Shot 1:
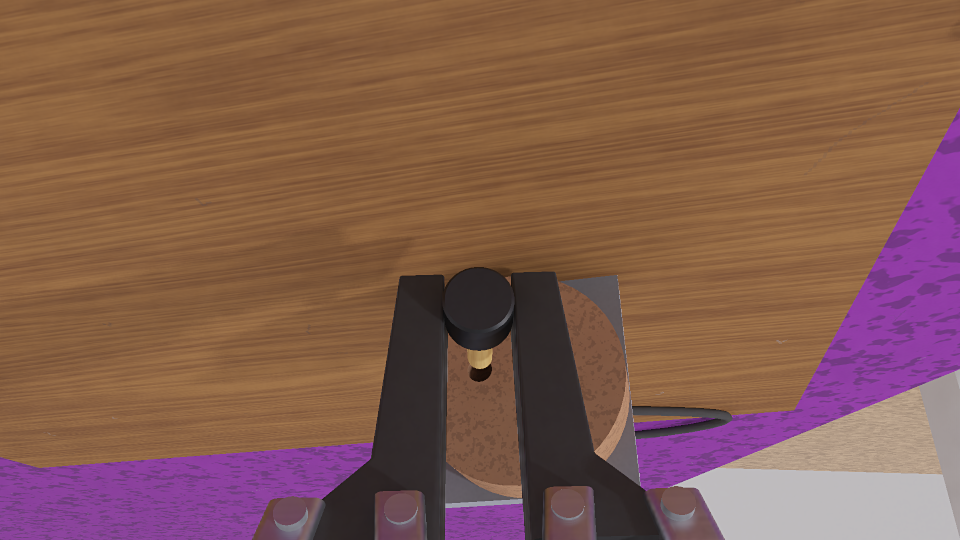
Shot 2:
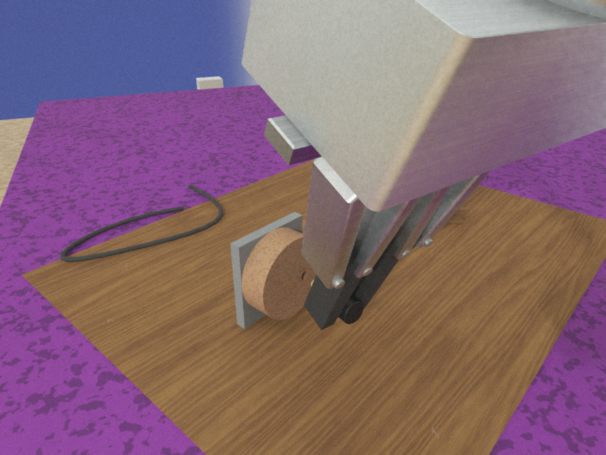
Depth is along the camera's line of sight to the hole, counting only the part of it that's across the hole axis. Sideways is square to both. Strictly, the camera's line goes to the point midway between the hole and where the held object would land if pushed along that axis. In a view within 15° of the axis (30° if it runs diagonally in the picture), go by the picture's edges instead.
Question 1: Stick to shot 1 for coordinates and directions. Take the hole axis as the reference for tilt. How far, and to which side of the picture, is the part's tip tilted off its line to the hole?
12° to the left
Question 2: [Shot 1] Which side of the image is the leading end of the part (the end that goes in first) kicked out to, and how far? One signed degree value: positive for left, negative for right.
12°
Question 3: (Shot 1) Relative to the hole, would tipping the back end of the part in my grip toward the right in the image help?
No
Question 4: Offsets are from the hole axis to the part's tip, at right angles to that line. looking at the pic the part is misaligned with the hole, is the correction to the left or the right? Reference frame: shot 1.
to the left
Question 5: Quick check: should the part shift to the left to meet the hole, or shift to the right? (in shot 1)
It should shift to the left.
